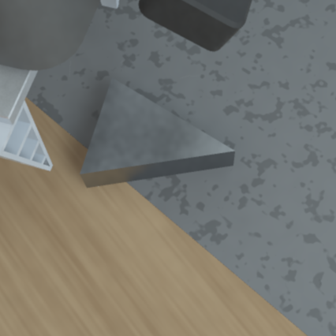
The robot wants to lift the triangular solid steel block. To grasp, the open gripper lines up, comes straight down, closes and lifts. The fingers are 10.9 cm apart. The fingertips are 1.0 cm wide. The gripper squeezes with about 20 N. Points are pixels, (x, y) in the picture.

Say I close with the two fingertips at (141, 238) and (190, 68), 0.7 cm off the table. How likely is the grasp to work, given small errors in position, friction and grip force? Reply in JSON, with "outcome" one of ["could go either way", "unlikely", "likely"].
{"outcome": "could go either way"}
